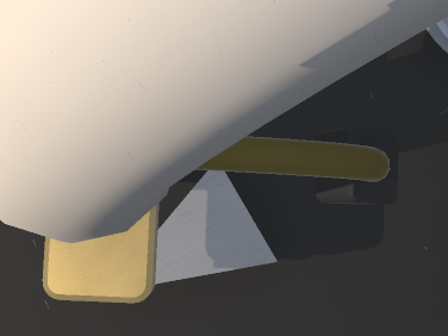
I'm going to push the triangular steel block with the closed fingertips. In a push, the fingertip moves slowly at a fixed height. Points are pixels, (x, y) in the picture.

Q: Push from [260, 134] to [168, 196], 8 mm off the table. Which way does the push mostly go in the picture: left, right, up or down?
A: left

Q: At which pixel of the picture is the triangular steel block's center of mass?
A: [200, 237]

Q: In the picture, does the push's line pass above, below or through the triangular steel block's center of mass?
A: Above it

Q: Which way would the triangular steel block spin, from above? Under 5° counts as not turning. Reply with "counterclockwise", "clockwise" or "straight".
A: counterclockwise
